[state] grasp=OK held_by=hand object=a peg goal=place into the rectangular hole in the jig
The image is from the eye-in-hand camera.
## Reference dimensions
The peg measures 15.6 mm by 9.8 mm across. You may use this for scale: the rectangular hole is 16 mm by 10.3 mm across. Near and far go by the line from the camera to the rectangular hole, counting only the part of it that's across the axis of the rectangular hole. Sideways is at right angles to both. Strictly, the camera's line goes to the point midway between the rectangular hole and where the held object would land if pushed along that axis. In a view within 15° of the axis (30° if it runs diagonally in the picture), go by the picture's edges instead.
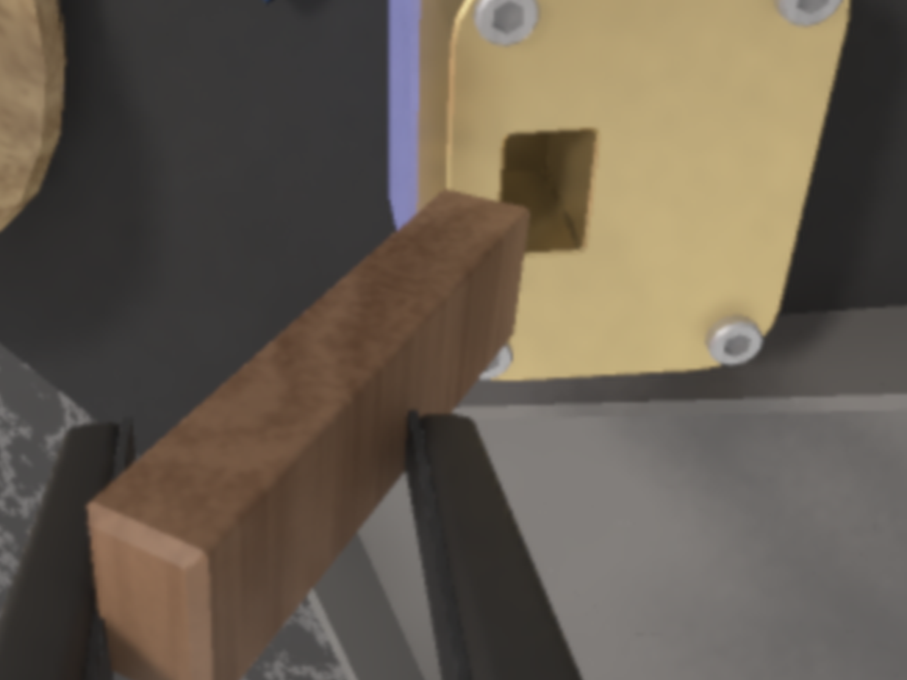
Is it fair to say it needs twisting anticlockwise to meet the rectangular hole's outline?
Yes
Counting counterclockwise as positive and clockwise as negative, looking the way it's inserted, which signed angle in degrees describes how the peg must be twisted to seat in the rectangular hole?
2°
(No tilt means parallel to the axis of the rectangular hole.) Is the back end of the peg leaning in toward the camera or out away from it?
toward
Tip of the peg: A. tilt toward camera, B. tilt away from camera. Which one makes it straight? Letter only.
A
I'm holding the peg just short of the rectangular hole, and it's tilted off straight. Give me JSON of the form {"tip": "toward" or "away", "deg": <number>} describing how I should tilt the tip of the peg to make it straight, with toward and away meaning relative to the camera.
{"tip": "toward", "deg": 18}
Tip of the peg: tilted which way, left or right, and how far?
28° to the right
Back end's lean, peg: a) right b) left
b
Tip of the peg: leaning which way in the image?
Right
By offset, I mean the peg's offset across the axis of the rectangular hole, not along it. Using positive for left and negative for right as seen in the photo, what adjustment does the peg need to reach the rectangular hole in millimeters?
-9.1 mm
